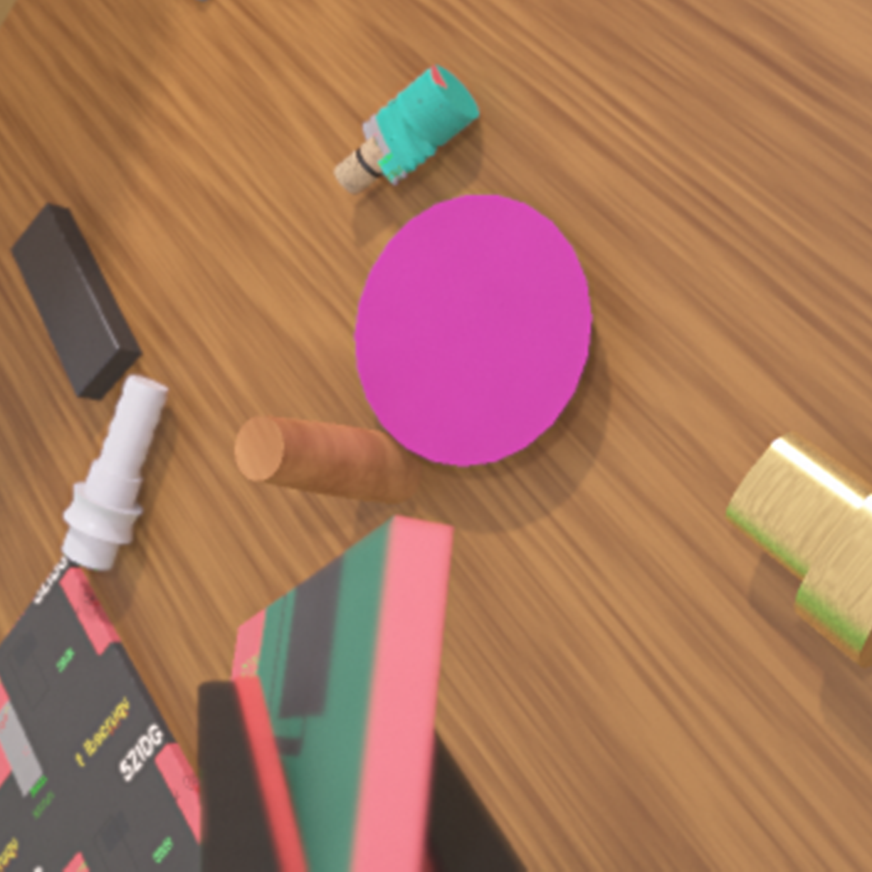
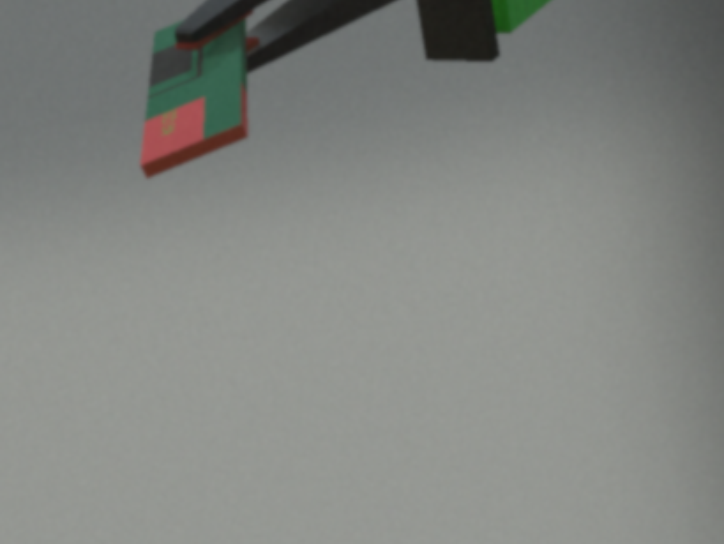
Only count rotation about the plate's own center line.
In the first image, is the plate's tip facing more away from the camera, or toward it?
away

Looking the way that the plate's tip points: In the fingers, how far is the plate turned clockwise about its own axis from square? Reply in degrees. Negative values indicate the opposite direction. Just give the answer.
+13

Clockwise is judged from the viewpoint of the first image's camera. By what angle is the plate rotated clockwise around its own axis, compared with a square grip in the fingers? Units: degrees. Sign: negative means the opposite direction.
+13

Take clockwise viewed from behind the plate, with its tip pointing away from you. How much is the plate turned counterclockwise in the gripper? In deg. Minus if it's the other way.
-13

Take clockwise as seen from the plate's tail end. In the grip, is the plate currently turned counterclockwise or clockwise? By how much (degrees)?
clockwise, 13°
